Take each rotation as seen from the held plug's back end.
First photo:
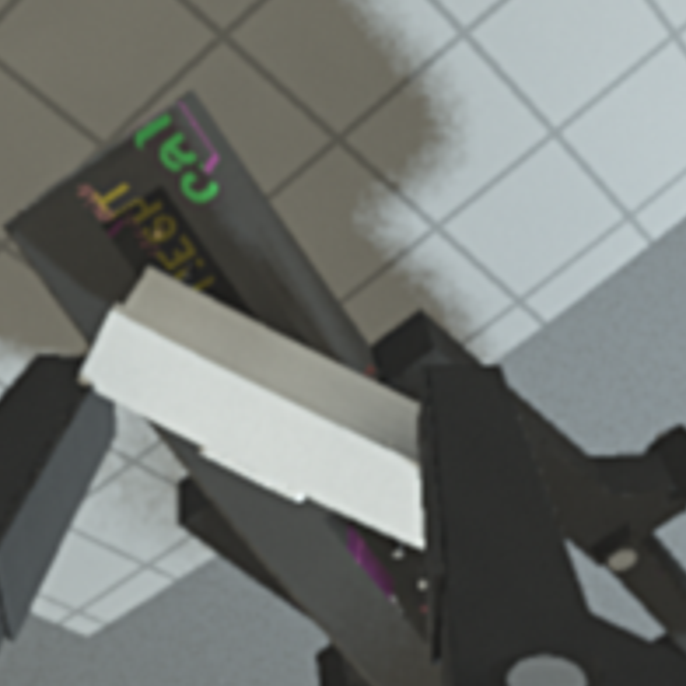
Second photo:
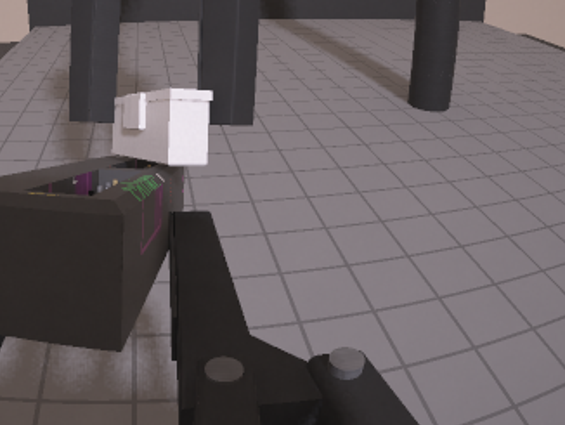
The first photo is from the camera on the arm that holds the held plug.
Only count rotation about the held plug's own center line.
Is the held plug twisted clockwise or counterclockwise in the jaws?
clockwise
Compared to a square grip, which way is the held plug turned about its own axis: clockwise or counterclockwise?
clockwise
